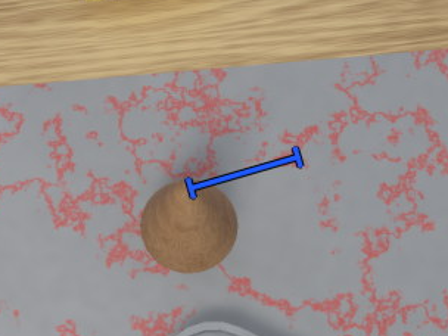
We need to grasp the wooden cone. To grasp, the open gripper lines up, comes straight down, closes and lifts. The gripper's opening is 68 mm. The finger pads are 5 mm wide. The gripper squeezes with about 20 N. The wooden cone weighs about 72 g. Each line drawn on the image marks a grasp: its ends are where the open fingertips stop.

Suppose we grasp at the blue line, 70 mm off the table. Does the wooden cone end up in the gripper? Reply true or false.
false
